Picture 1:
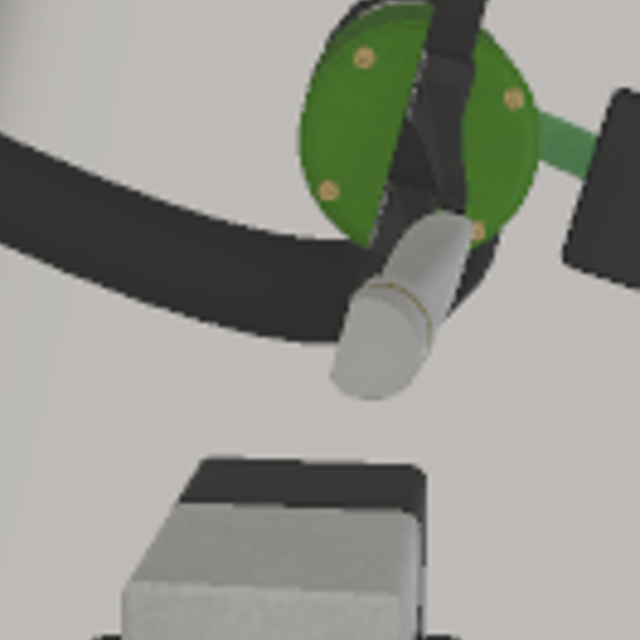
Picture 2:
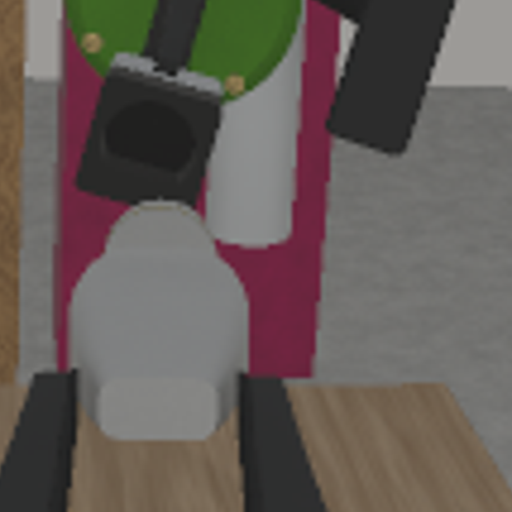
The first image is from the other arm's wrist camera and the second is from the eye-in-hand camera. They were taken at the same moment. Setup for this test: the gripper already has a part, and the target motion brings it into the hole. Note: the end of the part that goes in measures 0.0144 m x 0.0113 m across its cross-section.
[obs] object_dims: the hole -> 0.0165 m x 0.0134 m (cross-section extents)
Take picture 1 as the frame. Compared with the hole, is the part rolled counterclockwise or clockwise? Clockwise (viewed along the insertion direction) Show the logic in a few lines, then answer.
Across its tip, its midline runs from (330, 337) to (406, 361)
Matched to the hole, that would run from (328, 347) to (407, 351)
So it's rolled about 15° counterclockwise
So: counterclockwise
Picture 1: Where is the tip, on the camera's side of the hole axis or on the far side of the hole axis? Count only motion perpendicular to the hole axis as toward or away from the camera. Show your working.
Tip at (368, 349), hole at (310, 570)
Gap along the axis ≈ 69.0 mm
Pushed straight in, it lands at (307, 524)
Its miss has a component of 42.5 px towards the camera
Scale that way ≈ 9.98 px/mm
Offset = 42.5 / 9.98 = 4.3 mm
So: camera's side
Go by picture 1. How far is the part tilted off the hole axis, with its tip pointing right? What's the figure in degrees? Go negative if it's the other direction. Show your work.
Tip at (368, 349)
50 mm back along its center line: (425, 278)
If it were straight, that would be at (393, 277)
The difference has a component of 30.6 px right
At about 6.13 px/mm, that's 30.6 / 6.13 = 5.0 mm
Its back end leans asin(5.0 / 50) = 6° that way, so its tip points left
So: -6
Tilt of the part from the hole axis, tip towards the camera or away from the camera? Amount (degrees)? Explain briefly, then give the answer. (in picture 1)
Tip at (368, 349)
50 mm back along its center line: (425, 278)
If it were straight, that would be at (393, 277)
The difference has a component of 9.3 px towards the camera
At about 6.05 px/mm, that's 9.3 / 6.05 = 1.5 mm
Its back end leans asin(1.5 / 50) = 2° that way, so its tip points away from the camera
So: away, 2 degrees
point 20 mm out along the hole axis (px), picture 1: (332, 501)
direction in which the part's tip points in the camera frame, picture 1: [-0.24, 0.16, -0.96]
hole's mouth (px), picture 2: (148, 147)
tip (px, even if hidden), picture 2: (160, 253)
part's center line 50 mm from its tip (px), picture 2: (159, 324)
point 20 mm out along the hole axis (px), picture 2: (143, 170)
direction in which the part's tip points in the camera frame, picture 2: [0.00, 0.01, 1.00]
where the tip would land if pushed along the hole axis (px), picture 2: (173, 157)
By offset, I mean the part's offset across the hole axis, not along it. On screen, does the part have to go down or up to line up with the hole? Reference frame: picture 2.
Up
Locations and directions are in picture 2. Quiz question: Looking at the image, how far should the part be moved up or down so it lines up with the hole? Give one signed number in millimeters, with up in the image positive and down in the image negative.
+1.6 mm
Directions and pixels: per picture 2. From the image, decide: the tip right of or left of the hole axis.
right
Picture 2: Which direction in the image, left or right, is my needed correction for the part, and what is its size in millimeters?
Left, 4.3 mm
